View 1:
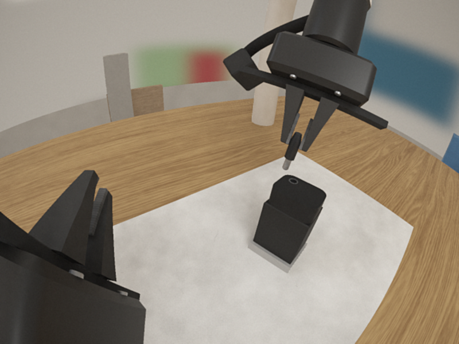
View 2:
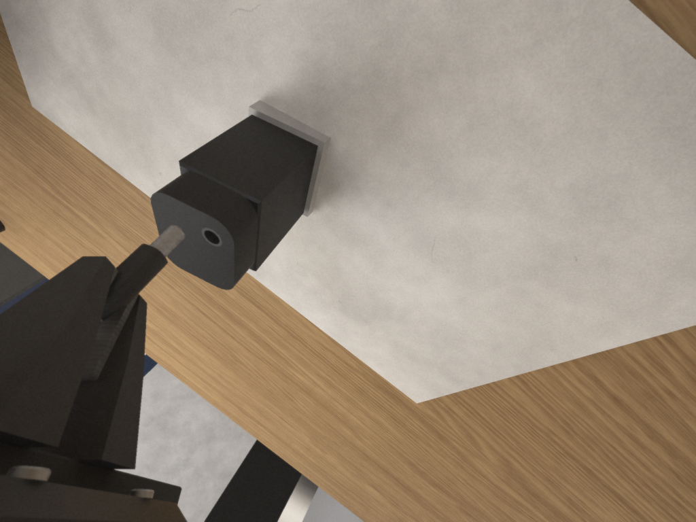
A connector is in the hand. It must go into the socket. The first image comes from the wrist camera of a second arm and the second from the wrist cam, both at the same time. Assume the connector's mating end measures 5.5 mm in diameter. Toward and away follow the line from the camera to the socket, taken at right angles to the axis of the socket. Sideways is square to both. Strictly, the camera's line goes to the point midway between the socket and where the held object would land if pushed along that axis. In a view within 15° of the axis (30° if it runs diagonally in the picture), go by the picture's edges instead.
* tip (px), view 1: (284, 168)
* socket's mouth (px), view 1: (293, 181)
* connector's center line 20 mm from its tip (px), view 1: (293, 148)
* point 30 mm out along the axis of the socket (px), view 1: (303, 149)
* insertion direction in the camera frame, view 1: [-0.12, 0.85, 0.51]
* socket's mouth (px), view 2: (211, 237)
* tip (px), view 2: (179, 230)
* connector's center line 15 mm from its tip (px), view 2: (144, 264)
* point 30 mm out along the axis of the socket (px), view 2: (147, 298)
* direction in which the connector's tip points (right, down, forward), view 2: [0.37, -0.72, 0.59]
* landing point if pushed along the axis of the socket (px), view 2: (199, 213)
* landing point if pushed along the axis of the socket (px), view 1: (282, 178)
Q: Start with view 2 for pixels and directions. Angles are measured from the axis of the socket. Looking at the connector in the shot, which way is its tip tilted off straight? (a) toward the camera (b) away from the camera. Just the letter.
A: a
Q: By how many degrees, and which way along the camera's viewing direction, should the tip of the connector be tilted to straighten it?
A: 4° away from the camera
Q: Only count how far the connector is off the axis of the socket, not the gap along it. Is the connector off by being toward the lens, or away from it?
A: Toward the lens, 5 mm.
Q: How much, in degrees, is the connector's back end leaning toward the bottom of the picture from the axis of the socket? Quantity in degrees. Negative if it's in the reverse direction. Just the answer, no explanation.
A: +4
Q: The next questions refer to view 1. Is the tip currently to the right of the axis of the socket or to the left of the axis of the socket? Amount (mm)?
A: 10 mm left
